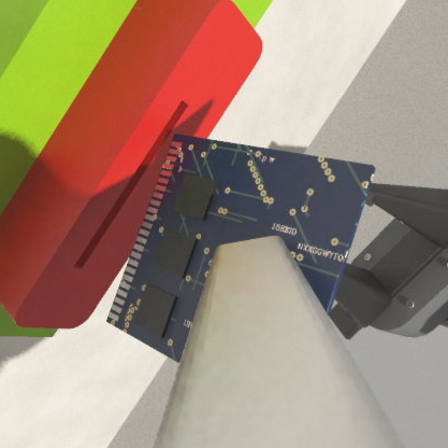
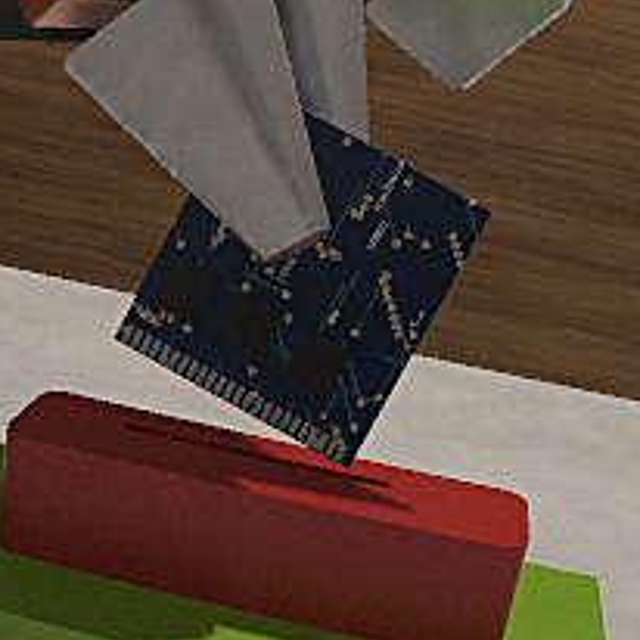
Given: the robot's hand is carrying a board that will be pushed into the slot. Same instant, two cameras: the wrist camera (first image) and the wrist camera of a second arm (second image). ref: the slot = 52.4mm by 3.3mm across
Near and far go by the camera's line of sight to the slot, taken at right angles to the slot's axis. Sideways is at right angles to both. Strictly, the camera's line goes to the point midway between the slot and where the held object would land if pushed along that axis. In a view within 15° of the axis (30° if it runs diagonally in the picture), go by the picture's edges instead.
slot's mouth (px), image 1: (130, 186)
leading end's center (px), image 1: (142, 226)
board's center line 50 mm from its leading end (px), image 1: (311, 284)
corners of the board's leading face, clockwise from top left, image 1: (173, 135), (177, 137), (110, 319), (106, 319)
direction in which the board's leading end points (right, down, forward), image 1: [-0.74, -0.18, 0.65]
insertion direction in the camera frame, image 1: [-0.69, -0.50, 0.52]
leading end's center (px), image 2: (230, 403)
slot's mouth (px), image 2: (255, 455)
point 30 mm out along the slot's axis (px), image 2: (282, 306)
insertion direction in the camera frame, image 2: [-0.18, 0.95, 0.25]
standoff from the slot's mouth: 9.6 mm
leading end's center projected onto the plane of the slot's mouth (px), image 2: (222, 450)
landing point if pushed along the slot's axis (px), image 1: (120, 206)

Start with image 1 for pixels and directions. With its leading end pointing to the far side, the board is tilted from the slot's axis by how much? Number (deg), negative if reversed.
13

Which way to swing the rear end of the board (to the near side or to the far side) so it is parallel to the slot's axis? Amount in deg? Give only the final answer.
far side, 13 deg

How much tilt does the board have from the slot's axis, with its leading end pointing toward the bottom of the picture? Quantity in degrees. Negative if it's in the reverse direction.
15

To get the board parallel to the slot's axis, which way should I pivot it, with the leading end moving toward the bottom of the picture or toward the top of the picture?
up

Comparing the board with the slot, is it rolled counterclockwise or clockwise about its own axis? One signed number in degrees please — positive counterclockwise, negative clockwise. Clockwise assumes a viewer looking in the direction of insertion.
1

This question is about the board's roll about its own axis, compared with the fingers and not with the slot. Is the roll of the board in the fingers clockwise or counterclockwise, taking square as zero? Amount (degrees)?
counterclockwise, 22 deg

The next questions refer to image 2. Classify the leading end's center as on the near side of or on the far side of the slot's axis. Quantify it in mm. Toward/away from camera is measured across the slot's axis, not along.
near side, 0.1 mm
